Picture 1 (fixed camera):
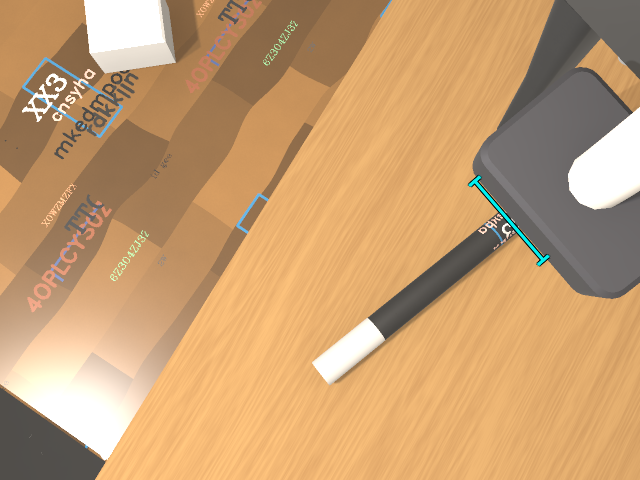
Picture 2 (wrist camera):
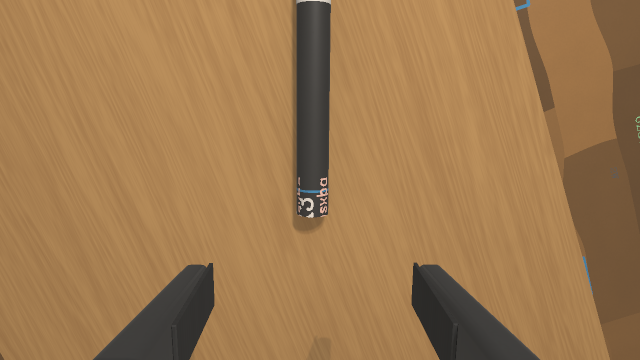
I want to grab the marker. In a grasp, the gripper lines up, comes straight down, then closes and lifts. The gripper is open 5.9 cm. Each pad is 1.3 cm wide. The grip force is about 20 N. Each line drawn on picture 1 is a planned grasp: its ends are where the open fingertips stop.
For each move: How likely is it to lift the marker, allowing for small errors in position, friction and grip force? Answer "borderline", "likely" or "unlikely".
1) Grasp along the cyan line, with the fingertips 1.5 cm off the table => unlikely
